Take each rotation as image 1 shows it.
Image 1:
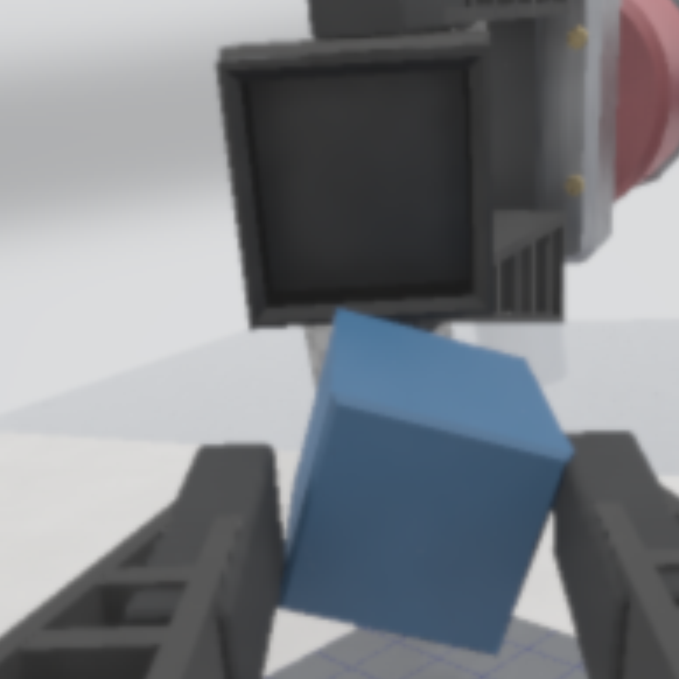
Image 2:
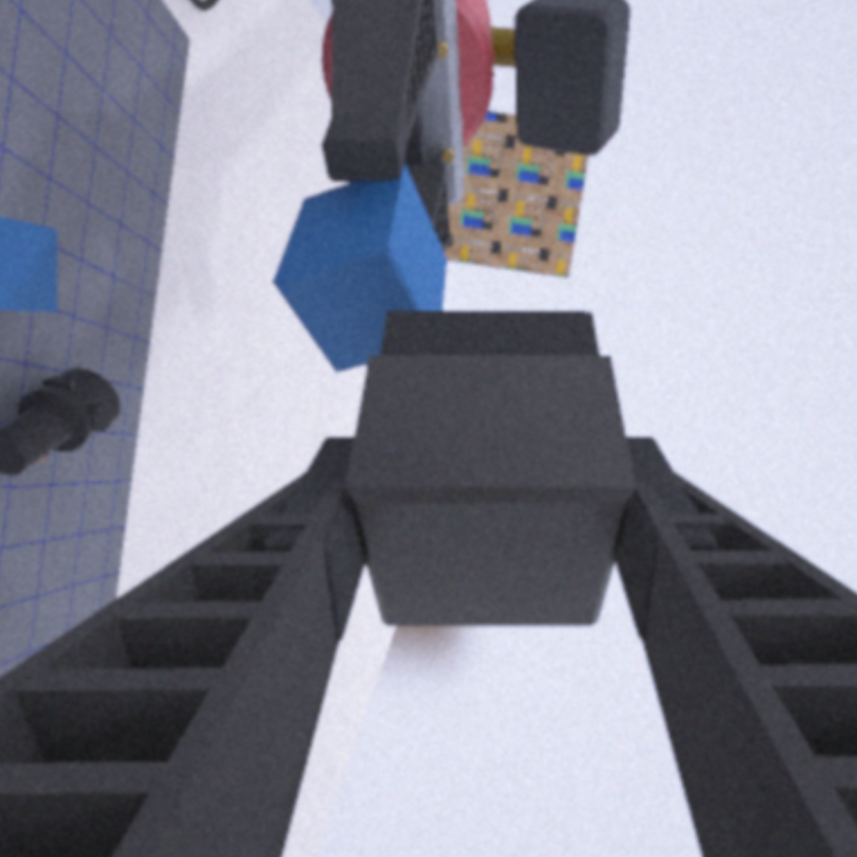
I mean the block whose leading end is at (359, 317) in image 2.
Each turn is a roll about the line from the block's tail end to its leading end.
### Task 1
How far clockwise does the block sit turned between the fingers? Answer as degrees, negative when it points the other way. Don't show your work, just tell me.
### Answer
18
